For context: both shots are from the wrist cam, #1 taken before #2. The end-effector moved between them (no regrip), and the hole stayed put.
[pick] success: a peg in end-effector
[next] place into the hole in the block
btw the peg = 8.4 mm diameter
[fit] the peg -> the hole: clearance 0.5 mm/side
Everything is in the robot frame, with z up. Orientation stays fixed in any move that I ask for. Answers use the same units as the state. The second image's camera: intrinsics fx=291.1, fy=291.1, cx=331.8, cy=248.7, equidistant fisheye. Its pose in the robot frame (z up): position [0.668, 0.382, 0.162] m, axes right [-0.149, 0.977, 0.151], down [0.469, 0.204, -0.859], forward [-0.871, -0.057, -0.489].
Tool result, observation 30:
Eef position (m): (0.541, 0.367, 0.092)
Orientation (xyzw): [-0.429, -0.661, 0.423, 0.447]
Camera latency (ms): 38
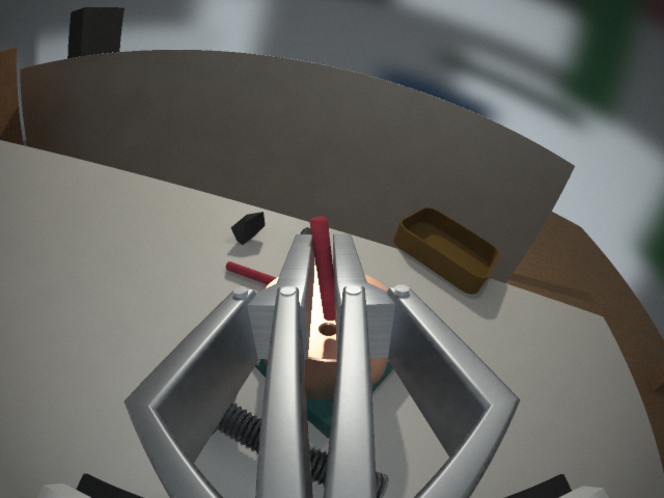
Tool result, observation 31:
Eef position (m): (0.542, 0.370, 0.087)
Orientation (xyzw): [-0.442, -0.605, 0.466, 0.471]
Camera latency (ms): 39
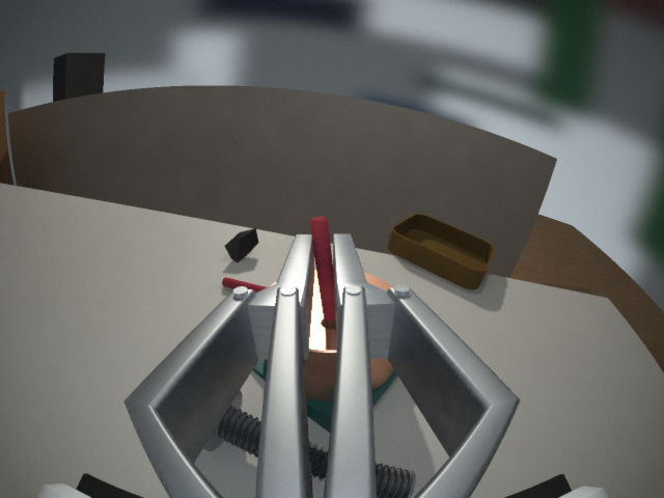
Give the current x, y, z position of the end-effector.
(0.542, 0.370, 0.087)

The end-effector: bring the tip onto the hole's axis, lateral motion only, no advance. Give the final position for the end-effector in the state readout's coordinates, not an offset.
(0.544, 0.370, 0.087)

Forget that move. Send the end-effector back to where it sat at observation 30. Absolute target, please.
(0.541, 0.367, 0.092)
